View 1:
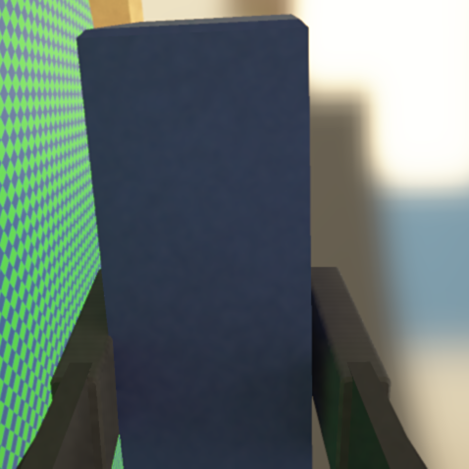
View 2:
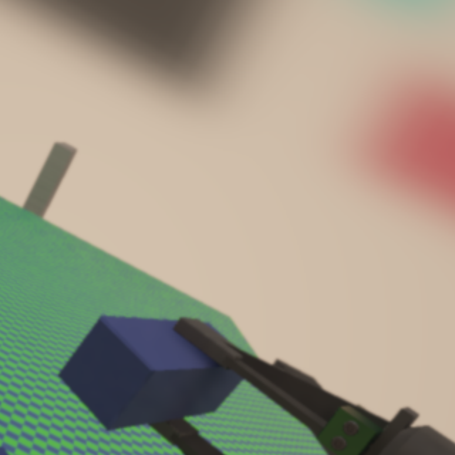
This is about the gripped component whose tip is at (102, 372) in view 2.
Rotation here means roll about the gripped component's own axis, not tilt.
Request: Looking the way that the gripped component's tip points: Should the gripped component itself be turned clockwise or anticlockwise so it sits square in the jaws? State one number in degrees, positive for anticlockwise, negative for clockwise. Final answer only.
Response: -6
